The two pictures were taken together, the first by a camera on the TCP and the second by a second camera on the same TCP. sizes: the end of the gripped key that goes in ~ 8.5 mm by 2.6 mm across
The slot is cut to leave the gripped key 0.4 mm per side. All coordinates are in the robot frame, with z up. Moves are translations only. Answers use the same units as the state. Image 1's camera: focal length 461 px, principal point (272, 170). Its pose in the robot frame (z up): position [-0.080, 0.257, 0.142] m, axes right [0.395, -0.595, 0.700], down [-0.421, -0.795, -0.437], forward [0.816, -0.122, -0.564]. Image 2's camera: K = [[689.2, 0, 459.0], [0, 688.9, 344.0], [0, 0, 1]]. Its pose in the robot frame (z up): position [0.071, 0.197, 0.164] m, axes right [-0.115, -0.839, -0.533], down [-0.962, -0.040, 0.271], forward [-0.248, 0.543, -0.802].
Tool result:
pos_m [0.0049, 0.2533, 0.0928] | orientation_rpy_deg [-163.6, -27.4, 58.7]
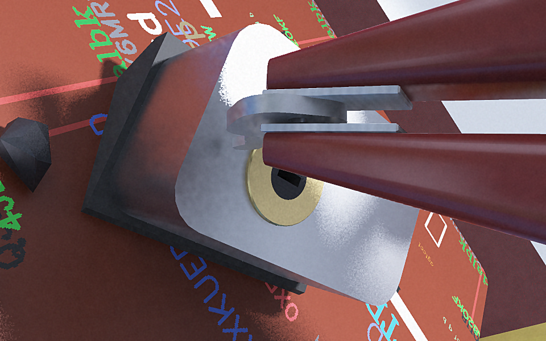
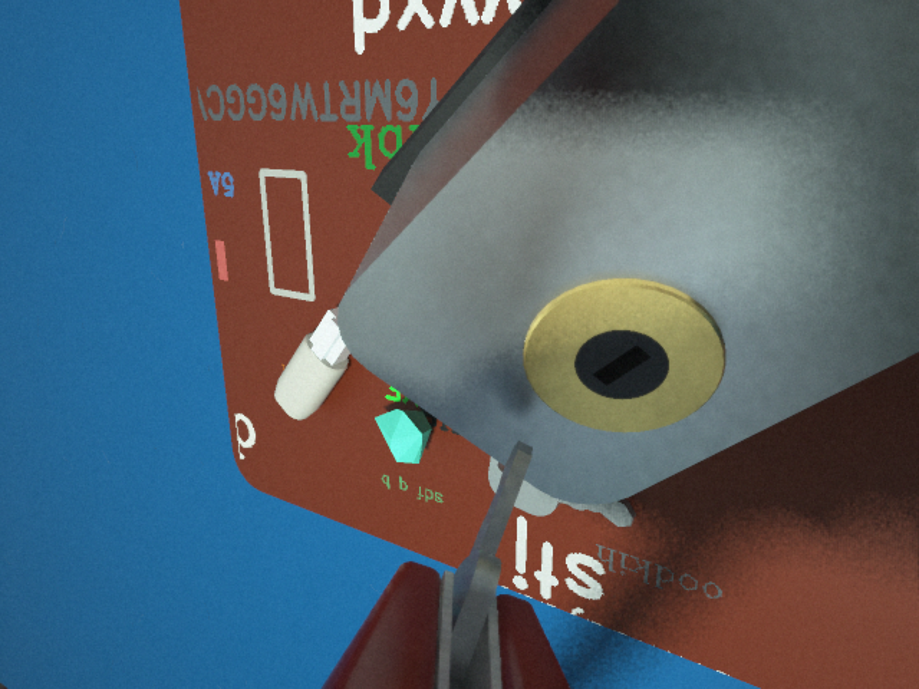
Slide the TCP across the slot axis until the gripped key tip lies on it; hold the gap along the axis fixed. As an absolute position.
[0.0181, 0.2350, 0.0930]
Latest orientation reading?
[-163.6, -27.4, 58.7]
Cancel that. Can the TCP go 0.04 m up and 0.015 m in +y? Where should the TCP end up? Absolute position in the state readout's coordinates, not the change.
[0.0049, 0.2683, 0.1328]
